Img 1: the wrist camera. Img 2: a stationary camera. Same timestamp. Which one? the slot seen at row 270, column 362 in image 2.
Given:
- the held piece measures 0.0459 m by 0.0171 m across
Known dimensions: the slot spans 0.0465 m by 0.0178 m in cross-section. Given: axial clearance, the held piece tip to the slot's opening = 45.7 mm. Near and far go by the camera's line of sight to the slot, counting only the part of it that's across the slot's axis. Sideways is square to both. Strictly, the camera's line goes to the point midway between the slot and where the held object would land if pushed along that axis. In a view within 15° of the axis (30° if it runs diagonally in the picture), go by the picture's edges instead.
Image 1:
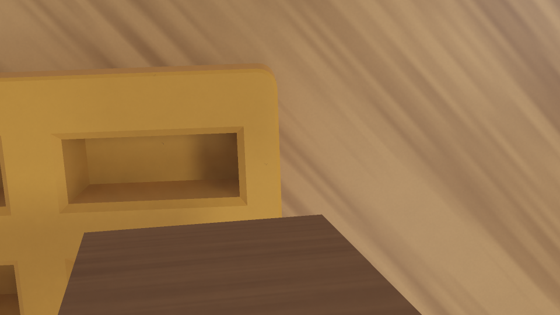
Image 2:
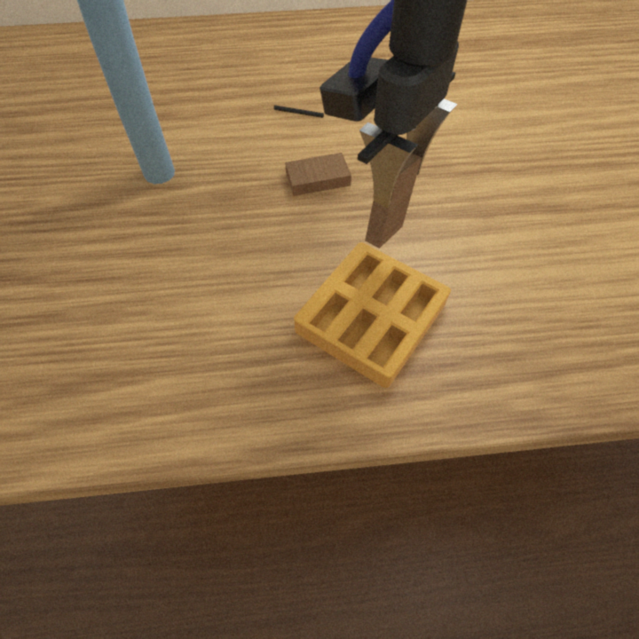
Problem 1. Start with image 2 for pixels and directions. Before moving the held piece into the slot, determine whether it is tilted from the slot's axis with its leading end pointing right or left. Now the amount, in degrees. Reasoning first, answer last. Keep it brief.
Leading end at [383, 234]
50 mm back along its center line: [394, 191]
If it were straight, that would be at [390, 196]
The difference has a component of 3.6 px right
At about 1.1 px/mm, that's 3.6 / 1.1 = 3.3 mm
Its tail end leans asin(3.3 / 50) = 4° that way, so its leading end points left
=> Left, 4°
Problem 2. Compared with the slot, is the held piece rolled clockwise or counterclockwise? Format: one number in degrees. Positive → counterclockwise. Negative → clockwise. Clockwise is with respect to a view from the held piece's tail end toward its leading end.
-1
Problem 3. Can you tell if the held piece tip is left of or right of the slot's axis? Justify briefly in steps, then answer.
Leading end at [383, 234], slot at [362, 270]
Gap along the axis ≈ 45.7 mm
Pushed straight in, it lands at [379, 263]
Its miss has a component of 14.9 px right
Scale that way ≈ 0.92 px/mm
Offset = 14.9 / 0.92 = 16.2 mm
=> Right
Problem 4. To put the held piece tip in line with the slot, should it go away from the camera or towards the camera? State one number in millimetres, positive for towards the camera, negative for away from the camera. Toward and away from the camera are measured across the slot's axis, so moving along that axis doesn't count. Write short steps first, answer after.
Image 2: leading end at [383, 234], slot at [362, 270]
Image 1: leading end at [209, 263], slot at [150, 170]
Let g be the gap along the axis, d the offset away from image 2's camera, and s the offset to the right in image 2
s ≈ 16.2 mm
In image 2 it looks 38.4 mm out along the axis: 0.62 g + 0.78 d - 0.02 s = 38.4
In image 1 it looks 8.0 mm out along the axis: 0.29 g - 0.87 d + 0.39 s = 8.0
Solving: g = 45.7 mm, d = 13.3 mm
=> 13.3
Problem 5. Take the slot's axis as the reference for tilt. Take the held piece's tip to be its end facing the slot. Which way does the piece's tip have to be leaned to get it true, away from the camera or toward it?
Away
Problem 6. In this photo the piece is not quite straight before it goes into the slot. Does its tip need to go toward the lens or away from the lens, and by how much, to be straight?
Away from the lens, 10°
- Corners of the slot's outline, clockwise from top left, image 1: [58, 140], [236, 134], [239, 198], [66, 206]
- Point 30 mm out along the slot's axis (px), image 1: [126, 201]
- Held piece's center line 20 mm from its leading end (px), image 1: [220, 306]
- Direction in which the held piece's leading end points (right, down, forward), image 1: [-0.21, -0.19, 0.96]
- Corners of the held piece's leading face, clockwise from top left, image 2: [365, 241], [388, 220], [401, 227], [379, 248]
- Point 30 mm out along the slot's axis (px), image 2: [365, 252]
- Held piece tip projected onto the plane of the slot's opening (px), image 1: [223, 199]
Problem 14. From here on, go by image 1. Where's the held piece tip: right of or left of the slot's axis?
Right
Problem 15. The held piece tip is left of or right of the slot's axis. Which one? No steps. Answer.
Right
